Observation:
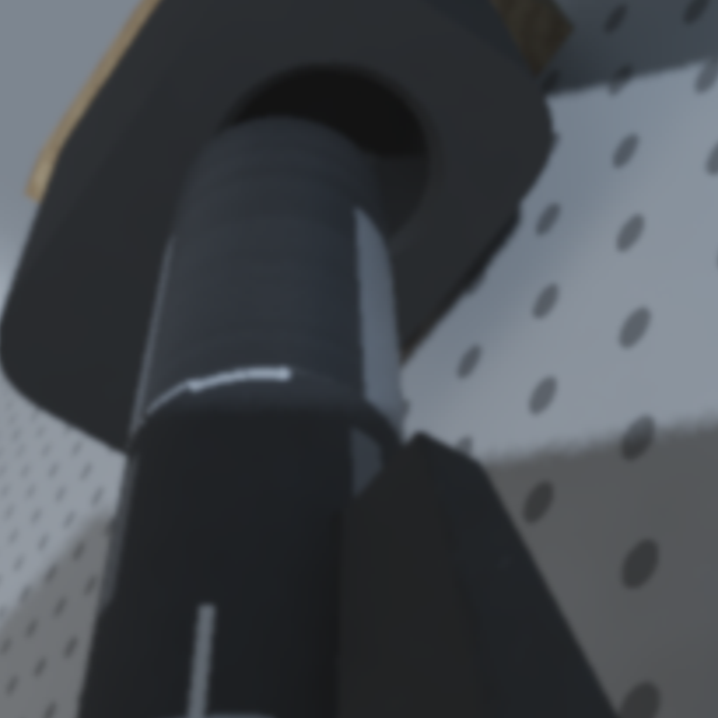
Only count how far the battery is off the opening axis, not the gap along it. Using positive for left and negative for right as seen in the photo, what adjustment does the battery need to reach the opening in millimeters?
-4.4 mm
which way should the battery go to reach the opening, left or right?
right
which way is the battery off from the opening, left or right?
left
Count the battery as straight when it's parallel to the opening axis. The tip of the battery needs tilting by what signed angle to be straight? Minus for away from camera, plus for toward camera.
-3°
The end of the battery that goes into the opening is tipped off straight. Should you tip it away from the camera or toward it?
away
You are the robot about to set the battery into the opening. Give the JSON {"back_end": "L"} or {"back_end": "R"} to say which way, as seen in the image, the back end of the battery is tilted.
{"back_end": "L"}
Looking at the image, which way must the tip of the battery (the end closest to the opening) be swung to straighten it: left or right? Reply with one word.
left
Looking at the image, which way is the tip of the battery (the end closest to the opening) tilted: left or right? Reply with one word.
right
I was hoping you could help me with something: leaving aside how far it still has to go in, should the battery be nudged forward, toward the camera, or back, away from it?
back
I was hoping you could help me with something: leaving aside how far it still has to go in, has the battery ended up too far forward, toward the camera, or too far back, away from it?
forward
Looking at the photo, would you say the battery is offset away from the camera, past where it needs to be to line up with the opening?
No
